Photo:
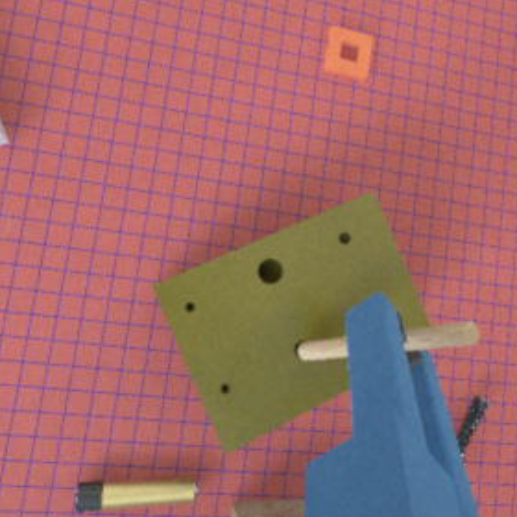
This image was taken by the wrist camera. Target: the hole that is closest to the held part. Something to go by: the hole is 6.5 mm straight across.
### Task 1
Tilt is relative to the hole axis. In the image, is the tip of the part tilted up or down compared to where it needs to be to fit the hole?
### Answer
down
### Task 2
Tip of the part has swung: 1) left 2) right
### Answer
1
